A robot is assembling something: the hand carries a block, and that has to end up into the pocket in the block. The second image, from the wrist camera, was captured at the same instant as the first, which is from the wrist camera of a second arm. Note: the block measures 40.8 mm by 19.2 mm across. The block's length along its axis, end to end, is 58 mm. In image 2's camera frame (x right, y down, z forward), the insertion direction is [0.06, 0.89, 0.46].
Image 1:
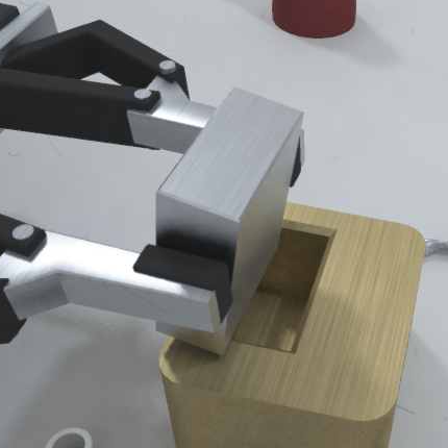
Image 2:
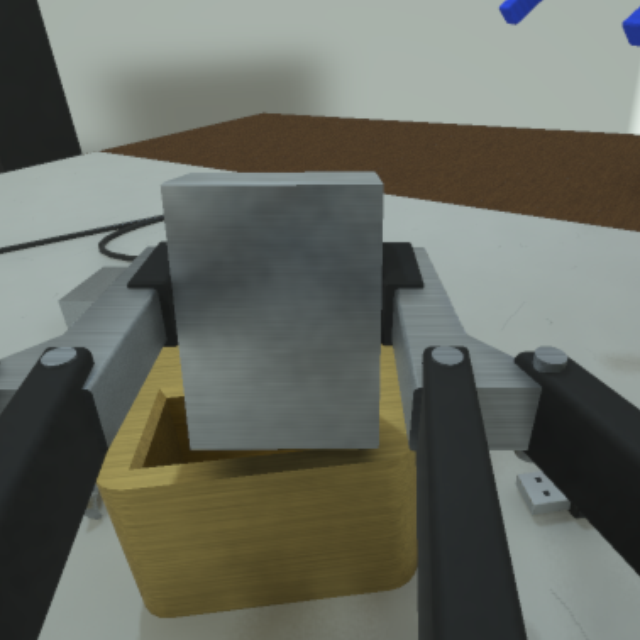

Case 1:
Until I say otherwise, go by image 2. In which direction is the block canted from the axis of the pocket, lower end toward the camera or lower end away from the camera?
toward
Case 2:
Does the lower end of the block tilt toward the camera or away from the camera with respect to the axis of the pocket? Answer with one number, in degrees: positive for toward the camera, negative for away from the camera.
8
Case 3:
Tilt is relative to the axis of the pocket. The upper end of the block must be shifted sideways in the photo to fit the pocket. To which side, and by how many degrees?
Left, 5°
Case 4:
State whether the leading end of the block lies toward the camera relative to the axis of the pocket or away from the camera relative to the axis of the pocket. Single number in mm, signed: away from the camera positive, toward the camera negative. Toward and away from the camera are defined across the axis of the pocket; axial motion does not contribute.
-13
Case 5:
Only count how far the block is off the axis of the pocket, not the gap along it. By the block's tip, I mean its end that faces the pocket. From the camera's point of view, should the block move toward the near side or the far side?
Toward the far side.
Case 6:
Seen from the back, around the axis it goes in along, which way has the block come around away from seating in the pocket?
Clockwise
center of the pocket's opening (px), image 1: (270, 276)
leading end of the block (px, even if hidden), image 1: (220, 287)
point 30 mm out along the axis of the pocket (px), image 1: (268, 205)
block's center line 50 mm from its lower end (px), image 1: (234, 169)
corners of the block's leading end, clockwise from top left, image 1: (220, 229), (274, 249), (221, 354), (158, 331)
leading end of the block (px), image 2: (289, 426)
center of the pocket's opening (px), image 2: (247, 414)
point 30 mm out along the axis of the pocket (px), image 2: (227, 313)
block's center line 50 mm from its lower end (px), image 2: (280, 214)
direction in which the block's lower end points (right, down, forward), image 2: [0.00, 0.95, 0.31]
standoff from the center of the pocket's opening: 5 mm
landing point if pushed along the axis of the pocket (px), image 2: (291, 441)
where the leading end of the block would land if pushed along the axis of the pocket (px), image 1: (221, 297)
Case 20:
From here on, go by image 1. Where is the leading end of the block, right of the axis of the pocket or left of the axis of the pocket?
left
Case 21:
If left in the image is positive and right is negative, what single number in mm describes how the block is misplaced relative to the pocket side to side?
+15 mm
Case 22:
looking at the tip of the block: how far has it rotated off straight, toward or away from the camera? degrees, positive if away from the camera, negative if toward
+7°
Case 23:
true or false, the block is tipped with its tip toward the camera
false
